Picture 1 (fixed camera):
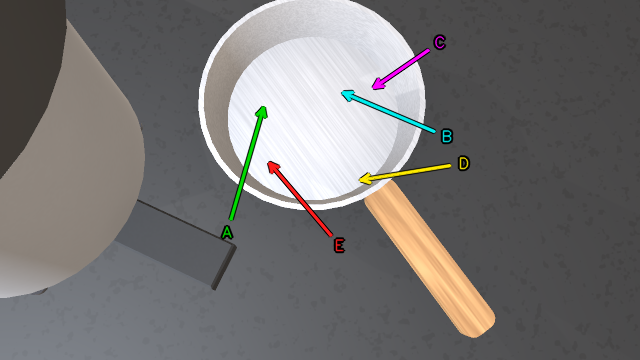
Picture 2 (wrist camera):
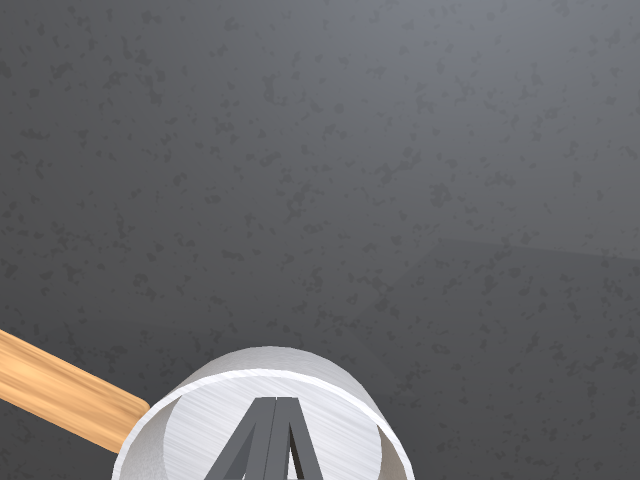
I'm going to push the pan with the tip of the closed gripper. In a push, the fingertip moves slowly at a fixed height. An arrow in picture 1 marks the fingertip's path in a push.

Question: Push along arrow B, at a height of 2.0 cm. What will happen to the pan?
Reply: It slides, and turns counterclockwise by about 20° (seen from above).
